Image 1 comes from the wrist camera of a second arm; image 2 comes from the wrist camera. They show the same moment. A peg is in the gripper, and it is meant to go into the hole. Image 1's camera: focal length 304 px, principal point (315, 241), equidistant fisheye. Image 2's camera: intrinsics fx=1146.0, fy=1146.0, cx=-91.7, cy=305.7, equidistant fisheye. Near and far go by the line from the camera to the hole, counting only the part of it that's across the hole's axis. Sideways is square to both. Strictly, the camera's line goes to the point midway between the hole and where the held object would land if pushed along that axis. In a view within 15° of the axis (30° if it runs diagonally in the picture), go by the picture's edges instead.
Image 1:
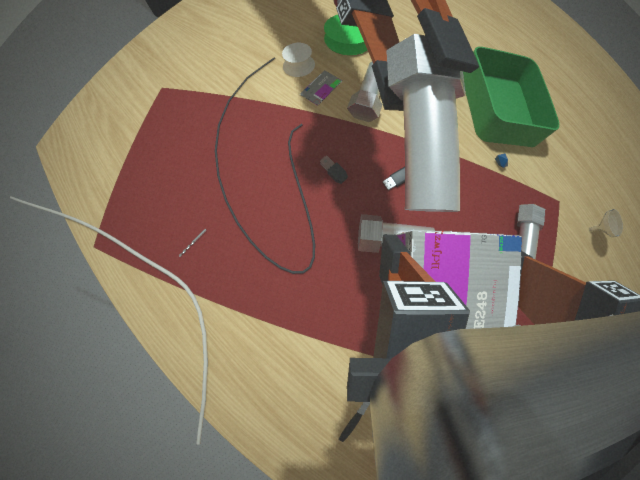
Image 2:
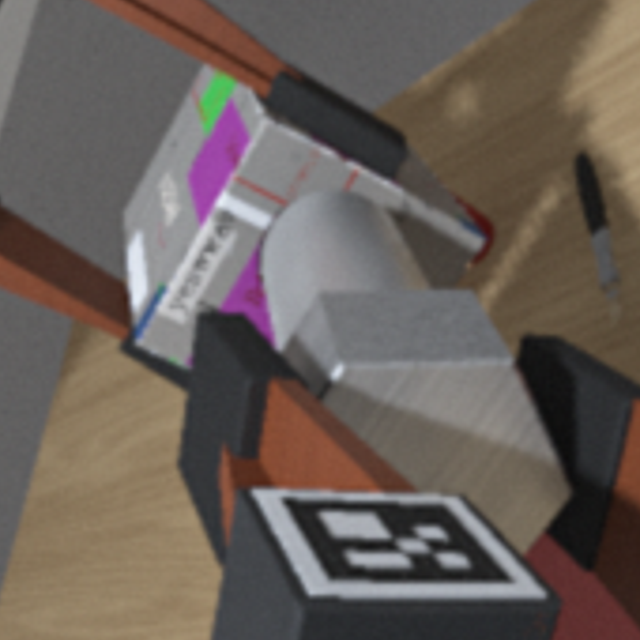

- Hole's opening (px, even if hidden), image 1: (436, 234)
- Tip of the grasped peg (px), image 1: (432, 210)
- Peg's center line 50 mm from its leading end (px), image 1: (430, 108)
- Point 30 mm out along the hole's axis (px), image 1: (436, 172)
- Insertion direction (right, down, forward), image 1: [-0.04, 1.00, -0.02]
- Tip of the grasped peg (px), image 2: (332, 259)
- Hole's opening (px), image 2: (326, 257)
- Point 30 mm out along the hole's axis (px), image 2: (359, 328)
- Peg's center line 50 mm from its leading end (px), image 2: (376, 380)
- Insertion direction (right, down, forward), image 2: [0.14, -0.43, 0.89]
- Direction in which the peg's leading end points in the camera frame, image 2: [0.21, -0.38, 0.90]
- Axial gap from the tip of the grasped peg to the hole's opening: 11 mm
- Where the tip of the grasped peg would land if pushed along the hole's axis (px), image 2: (321, 236)
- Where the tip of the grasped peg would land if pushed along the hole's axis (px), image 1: (431, 233)
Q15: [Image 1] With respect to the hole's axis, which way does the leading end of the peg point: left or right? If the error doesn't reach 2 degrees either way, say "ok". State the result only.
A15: ok
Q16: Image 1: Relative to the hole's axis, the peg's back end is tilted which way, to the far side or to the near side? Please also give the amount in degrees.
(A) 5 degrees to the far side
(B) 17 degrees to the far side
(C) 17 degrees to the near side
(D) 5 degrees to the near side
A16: D
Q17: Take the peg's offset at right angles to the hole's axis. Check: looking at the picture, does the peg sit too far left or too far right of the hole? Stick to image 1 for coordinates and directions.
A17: Too far left
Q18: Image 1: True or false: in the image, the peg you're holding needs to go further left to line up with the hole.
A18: False
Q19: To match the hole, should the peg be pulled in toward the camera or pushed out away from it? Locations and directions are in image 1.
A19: Pushed out
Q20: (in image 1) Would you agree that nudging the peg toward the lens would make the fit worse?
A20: Yes
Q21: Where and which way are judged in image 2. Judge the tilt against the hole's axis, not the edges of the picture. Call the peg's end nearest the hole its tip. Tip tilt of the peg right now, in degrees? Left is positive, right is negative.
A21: -2°
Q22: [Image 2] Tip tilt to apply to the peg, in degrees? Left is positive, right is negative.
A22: +2°
